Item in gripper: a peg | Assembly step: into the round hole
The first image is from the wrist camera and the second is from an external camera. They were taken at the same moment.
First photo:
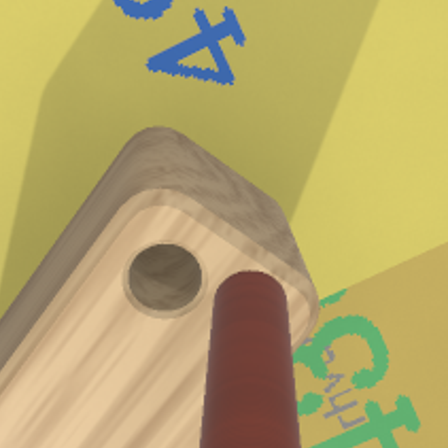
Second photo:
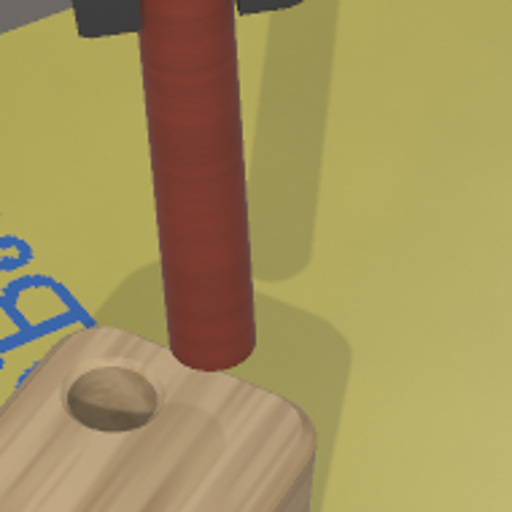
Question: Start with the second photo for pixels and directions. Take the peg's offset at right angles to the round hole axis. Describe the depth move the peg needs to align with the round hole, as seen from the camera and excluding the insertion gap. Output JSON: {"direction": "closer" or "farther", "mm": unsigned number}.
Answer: {"direction": "closer", "mm": 1.7}
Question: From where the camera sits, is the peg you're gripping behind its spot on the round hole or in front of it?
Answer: Behind
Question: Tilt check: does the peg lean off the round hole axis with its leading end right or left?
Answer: Right
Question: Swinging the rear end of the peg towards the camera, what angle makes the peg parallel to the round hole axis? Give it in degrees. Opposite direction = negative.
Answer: 0
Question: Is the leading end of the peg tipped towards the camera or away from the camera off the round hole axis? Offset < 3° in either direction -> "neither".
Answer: neither
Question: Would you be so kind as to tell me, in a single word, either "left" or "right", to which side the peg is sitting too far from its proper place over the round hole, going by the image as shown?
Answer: right
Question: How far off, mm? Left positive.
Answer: -12.4 mm
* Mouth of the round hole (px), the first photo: [165, 280]
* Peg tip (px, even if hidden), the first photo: [250, 301]
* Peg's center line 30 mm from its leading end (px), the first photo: [250, 405]
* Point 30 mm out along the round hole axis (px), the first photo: [168, 377]
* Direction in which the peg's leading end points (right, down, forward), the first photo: [0.00, -0.41, 0.91]
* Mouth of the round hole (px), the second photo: [112, 393]
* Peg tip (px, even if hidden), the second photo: [212, 346]
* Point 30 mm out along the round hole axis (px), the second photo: [117, 220]
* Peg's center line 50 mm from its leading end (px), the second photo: [186, 33]
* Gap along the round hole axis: 7.8 mm
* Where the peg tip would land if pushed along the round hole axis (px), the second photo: [210, 389]
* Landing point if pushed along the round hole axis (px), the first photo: [245, 280]
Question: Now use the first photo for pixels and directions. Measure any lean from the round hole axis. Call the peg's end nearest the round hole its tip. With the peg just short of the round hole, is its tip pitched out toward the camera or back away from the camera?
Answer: Back away from the camera
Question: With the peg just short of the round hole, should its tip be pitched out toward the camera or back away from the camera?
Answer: Out toward the camera
